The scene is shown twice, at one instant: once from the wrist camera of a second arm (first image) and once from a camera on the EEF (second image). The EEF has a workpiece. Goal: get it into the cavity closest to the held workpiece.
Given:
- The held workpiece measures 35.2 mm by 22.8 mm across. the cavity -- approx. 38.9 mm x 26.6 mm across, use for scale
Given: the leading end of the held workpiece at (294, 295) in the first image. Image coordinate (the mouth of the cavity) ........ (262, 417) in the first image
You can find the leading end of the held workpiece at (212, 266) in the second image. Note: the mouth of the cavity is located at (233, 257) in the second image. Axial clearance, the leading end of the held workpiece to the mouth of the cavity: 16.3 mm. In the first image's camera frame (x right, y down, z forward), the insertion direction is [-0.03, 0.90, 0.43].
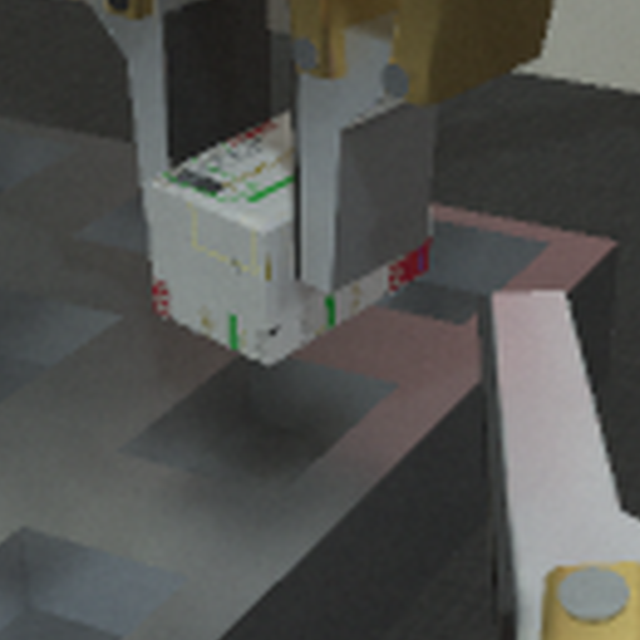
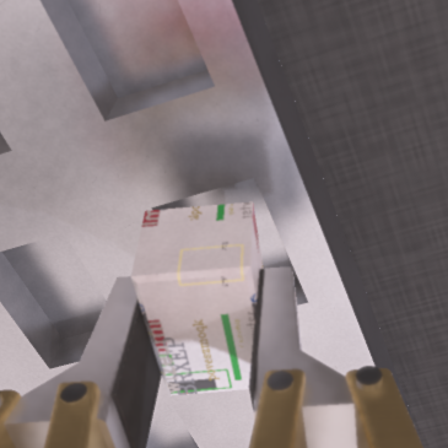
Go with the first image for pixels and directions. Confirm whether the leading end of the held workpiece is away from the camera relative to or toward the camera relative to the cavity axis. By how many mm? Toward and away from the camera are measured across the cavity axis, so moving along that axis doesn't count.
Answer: 7.7 mm away
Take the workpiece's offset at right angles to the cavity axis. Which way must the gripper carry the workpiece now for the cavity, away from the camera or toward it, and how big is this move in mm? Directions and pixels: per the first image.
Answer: Toward the camera, 7.7 mm.
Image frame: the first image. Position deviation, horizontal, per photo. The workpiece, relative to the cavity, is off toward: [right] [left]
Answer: Right
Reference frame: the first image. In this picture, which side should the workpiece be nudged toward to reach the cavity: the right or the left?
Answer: It should be nudged toward the left.
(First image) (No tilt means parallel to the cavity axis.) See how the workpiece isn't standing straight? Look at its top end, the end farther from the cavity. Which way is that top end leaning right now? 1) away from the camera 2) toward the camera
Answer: 2
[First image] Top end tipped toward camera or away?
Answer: toward
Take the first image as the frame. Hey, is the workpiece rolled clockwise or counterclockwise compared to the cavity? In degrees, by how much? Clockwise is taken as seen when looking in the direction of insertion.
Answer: 14° clockwise
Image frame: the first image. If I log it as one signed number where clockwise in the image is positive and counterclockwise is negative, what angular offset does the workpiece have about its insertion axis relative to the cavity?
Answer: 14°
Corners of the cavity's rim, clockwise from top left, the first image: (115, 452), (248, 347), (399, 383), (277, 497)
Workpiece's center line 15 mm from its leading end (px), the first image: (291, 205)
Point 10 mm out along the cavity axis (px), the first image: (261, 356)
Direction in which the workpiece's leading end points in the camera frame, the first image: [-0.01, 0.85, 0.52]
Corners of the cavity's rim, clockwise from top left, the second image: (151, 207), (254, 177), (308, 302), (215, 326)
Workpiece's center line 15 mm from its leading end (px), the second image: (208, 312)
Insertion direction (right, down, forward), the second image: [-0.01, -0.58, 0.81]
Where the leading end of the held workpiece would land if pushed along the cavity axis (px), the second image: (221, 227)
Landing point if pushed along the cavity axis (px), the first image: (293, 393)
